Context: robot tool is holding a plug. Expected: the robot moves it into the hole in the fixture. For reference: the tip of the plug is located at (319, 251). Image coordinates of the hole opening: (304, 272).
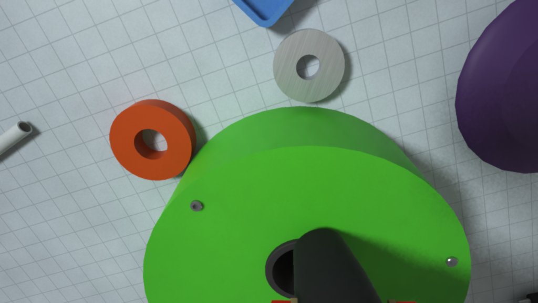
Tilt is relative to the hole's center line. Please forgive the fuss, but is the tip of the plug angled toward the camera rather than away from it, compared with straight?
No
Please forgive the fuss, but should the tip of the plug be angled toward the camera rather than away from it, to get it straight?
Yes
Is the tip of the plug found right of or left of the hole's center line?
right
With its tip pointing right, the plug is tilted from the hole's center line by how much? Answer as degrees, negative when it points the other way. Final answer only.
-5
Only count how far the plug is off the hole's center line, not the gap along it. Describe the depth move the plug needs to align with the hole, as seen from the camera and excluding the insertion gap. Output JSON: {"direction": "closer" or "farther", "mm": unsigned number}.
{"direction": "farther", "mm": 11.0}
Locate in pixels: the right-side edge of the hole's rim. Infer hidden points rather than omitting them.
(336, 269)
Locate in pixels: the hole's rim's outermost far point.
(307, 296)
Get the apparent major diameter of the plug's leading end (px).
54
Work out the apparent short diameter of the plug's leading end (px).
44
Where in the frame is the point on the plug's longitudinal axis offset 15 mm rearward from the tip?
(328, 279)
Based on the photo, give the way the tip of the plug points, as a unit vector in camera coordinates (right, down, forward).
[-0.05, -0.33, 0.94]
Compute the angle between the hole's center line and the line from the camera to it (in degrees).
45
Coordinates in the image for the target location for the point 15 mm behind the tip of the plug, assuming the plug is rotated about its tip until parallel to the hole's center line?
(325, 281)
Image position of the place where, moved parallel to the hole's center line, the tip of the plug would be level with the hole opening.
(319, 249)
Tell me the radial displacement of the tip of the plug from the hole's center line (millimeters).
13.2
